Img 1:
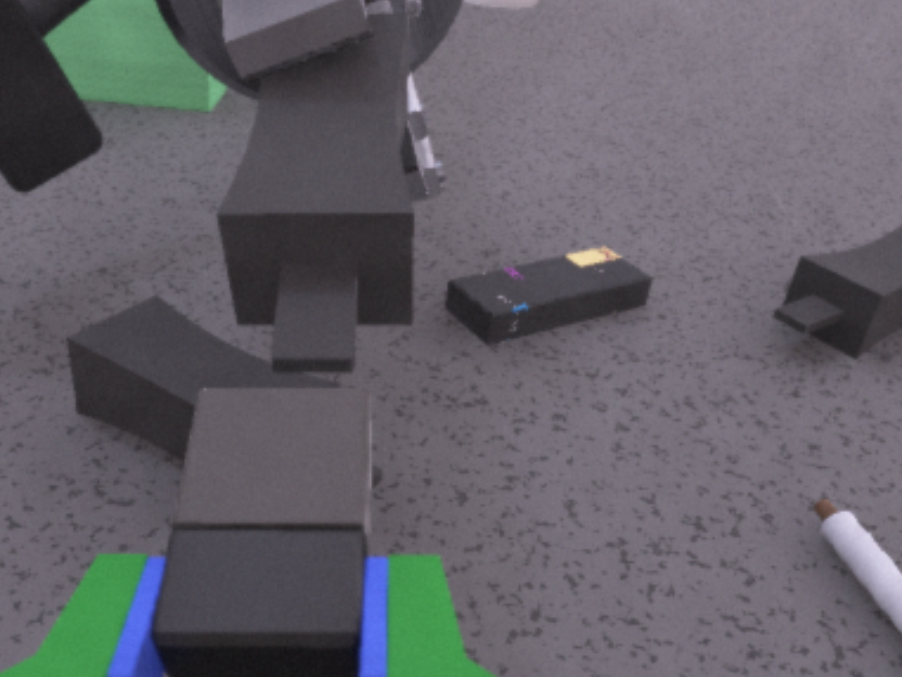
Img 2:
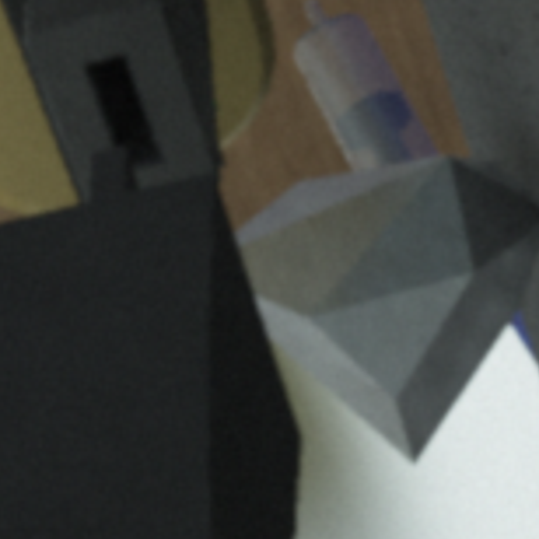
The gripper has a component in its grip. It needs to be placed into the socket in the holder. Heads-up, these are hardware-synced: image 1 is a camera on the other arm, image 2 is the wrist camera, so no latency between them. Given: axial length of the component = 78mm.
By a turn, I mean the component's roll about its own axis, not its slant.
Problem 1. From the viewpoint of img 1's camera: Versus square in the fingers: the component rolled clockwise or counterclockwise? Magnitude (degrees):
Clockwise, 17°
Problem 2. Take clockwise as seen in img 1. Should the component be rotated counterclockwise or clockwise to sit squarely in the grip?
Counterclockwise
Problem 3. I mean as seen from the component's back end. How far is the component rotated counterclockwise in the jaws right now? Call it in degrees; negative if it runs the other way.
17
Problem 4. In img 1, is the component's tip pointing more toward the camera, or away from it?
Toward
